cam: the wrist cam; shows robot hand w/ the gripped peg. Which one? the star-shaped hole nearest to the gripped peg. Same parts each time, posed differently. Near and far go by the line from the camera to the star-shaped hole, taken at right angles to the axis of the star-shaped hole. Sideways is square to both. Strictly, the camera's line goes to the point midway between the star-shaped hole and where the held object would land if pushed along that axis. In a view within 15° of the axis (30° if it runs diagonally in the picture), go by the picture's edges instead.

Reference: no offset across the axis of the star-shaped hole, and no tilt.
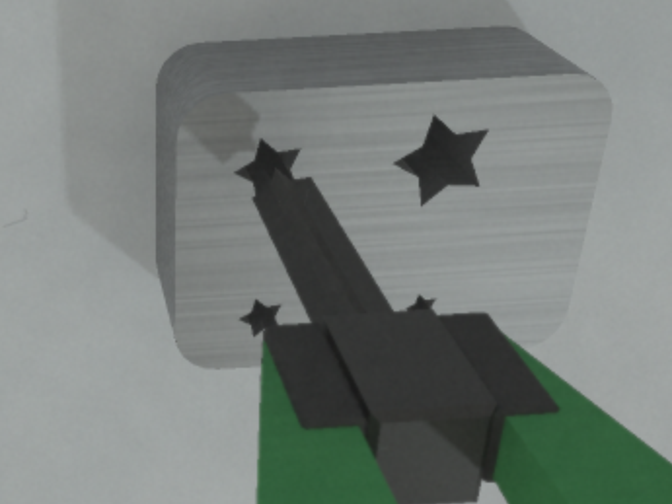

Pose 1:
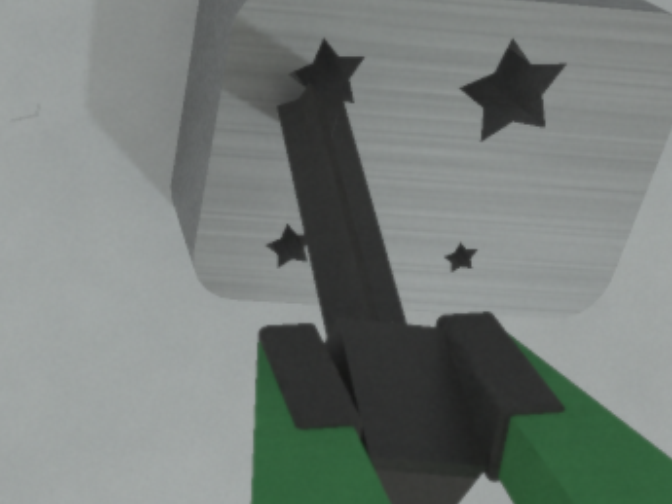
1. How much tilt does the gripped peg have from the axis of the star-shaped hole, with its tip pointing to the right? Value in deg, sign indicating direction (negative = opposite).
2

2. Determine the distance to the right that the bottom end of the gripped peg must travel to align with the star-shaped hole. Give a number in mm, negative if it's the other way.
3.3

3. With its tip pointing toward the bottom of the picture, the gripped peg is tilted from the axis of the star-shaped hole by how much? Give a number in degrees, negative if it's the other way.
-18

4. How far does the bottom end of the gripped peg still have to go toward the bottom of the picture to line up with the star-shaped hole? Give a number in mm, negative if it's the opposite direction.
-4.3
